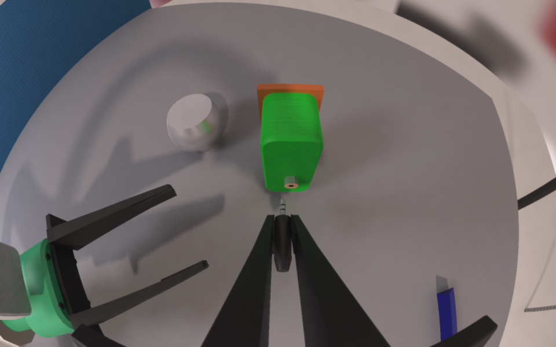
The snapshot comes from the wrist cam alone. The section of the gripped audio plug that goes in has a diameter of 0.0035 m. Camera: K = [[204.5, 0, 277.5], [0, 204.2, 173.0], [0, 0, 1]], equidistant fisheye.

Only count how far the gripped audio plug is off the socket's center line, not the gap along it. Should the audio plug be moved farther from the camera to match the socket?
Yes
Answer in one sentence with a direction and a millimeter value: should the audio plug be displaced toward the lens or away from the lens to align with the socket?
It should be displaced 3.5 mm away from the lens.
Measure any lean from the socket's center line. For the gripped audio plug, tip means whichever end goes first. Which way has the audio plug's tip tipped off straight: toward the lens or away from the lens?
Away from the lens, by 14°.
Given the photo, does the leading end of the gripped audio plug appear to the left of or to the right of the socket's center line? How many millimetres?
left, 5.9 mm
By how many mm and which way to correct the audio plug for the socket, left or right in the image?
5.9 mm right
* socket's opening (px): [291, 185]
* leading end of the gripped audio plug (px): [282, 199]
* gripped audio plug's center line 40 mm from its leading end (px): [282, 257]
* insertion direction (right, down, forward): [0.00, -0.90, 0.44]
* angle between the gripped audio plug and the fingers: 42 deg
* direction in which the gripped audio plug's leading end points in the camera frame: [0.01, -0.77, 0.64]
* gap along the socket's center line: 11.4 mm
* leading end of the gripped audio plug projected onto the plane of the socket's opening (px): [282, 184]
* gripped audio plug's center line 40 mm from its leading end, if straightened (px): [283, 260]
